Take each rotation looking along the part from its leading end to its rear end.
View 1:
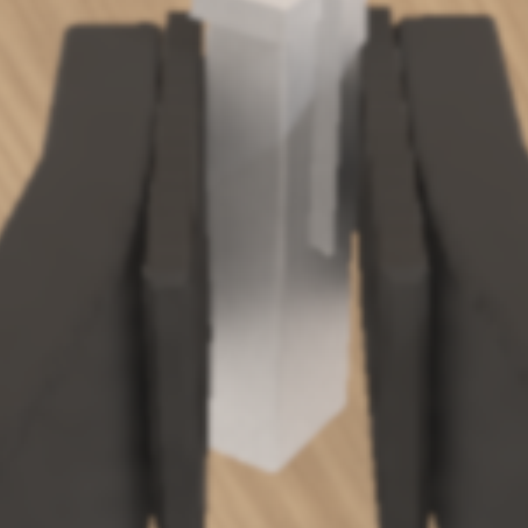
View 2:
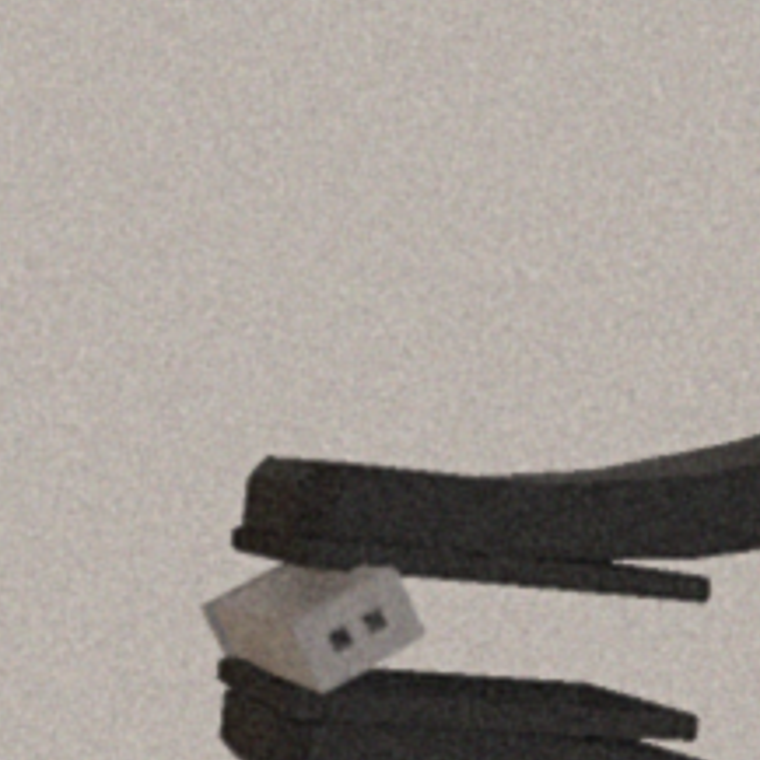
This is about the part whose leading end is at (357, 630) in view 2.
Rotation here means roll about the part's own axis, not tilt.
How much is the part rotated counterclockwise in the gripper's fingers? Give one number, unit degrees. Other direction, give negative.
+32

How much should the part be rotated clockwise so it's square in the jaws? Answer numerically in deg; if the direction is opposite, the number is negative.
+32
